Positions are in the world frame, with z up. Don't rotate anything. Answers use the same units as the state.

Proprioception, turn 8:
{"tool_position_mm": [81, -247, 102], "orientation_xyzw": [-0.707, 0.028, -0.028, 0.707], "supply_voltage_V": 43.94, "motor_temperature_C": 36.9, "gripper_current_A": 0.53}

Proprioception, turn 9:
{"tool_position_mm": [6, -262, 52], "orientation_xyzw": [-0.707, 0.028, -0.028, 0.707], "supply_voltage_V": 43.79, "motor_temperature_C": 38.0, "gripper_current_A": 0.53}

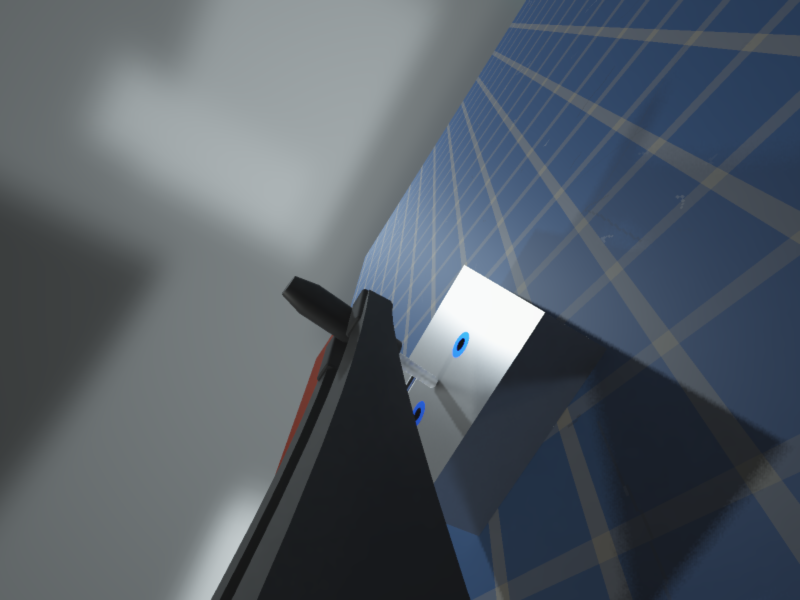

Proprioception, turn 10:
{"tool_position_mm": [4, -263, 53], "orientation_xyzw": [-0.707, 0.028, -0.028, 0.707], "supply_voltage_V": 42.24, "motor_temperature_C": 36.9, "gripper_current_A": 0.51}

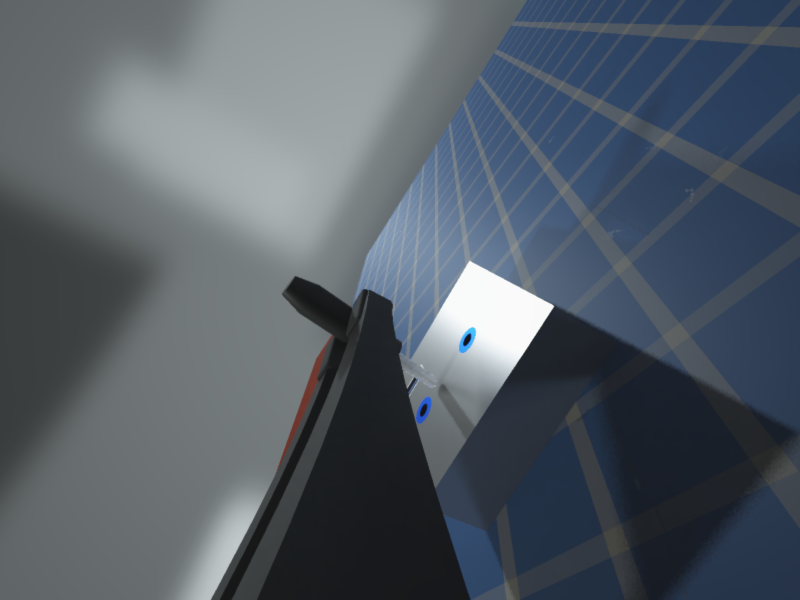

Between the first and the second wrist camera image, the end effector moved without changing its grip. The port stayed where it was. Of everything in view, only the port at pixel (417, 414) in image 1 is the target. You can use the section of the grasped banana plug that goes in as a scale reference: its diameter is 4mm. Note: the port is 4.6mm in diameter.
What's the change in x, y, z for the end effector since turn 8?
[-77, -16, -49]

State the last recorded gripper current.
0.51 A

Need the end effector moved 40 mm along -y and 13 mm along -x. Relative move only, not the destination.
[-13, -40, 0]
